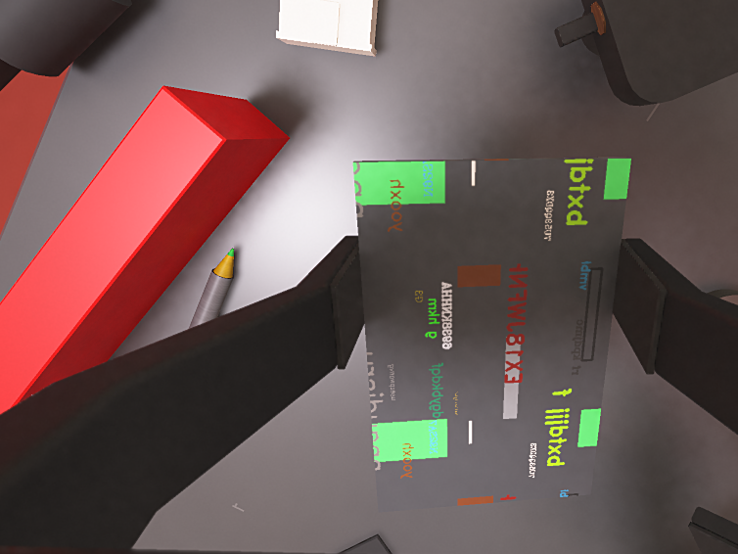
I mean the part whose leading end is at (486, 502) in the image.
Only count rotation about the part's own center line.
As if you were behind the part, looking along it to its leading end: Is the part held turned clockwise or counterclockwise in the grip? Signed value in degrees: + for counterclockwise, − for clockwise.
8
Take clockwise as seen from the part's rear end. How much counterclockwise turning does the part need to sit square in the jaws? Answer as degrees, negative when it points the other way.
-8
